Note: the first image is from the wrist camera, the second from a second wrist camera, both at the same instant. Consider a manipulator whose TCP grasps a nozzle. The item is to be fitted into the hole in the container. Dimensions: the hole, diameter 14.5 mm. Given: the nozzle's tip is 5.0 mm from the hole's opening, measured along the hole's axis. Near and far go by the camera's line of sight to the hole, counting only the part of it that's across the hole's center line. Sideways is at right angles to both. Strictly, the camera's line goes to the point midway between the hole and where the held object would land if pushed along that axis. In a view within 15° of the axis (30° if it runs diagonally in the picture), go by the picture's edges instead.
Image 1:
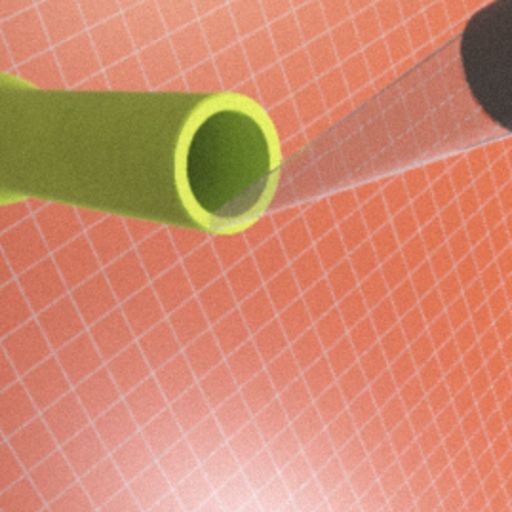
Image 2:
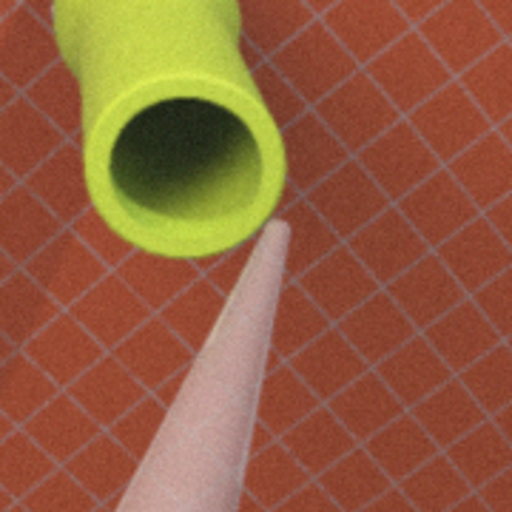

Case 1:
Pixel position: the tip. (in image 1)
(215, 222)

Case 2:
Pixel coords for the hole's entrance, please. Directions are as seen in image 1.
(229, 163)

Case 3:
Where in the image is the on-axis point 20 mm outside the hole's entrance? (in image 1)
(336, 174)

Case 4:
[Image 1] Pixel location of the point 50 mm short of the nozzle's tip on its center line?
(481, 86)

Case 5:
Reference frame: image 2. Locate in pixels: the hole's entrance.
(186, 168)

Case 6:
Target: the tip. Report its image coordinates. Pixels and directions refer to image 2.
(278, 229)

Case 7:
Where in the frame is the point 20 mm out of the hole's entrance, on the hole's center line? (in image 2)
(203, 237)

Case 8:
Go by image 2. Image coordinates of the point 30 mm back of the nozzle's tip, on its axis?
(208, 428)

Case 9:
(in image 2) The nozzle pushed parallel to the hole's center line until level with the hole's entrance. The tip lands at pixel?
(272, 212)

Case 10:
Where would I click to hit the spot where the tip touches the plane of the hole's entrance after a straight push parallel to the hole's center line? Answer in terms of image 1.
(191, 218)

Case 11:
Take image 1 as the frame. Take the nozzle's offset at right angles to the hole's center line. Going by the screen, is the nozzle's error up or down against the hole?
The error is down on the screen.

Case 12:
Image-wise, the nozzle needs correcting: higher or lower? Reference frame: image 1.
Higher

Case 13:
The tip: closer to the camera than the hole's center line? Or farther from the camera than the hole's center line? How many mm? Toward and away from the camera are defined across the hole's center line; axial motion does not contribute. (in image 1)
closer, 5.3 mm

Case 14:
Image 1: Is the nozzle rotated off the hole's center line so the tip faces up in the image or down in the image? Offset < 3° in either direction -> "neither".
down

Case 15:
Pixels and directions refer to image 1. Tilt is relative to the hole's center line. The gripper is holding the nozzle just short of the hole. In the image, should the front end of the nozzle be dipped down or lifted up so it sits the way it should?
up

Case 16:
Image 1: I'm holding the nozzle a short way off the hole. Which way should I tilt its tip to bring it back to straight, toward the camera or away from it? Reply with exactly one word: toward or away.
toward

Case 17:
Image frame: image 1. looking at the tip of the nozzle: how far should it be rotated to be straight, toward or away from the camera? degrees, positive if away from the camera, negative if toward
-12.4°

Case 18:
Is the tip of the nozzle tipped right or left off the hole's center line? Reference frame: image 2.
right

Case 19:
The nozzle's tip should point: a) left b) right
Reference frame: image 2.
a
